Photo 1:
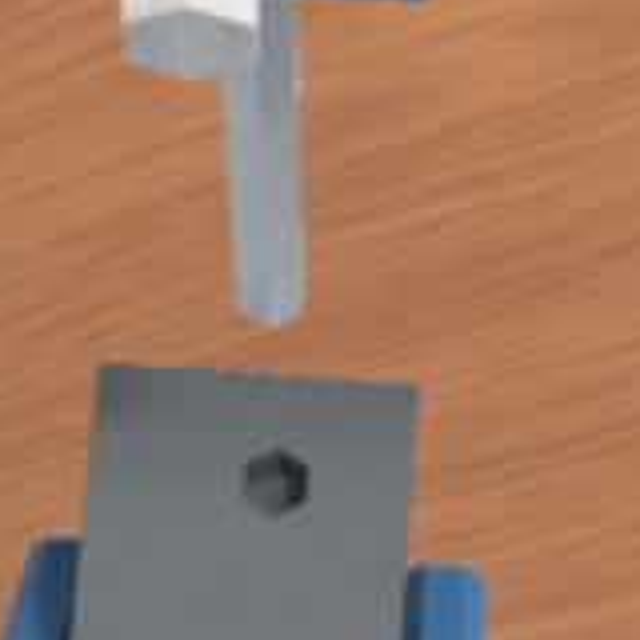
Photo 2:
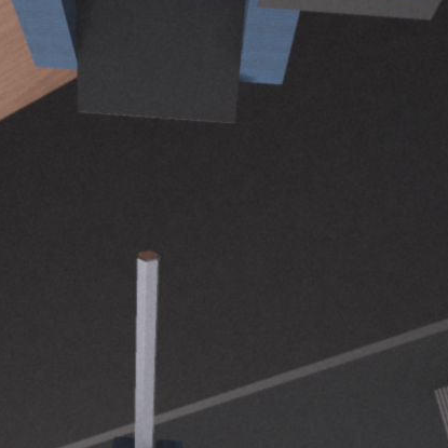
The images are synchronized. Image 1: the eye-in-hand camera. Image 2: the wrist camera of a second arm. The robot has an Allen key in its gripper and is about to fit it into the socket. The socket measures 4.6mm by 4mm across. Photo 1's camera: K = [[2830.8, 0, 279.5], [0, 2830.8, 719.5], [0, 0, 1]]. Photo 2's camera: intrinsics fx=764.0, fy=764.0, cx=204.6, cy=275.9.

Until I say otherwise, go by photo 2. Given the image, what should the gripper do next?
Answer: Roll the Allen key 3° clockwise, as seen from its back end. Then slide it straight in.
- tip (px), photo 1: (270, 297)
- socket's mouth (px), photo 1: (275, 481)
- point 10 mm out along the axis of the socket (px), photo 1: (273, 425)
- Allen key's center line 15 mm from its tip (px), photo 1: (264, 173)
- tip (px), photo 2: (148, 255)
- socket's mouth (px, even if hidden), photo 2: (154, 83)
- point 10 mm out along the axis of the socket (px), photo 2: (152, 145)
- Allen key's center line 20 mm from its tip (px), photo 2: (146, 350)
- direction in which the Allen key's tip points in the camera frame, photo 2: [0.06, -0.86, -0.51]
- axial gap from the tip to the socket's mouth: 30 mm
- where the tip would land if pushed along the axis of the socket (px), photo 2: (153, 83)
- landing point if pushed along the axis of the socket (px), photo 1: (276, 483)
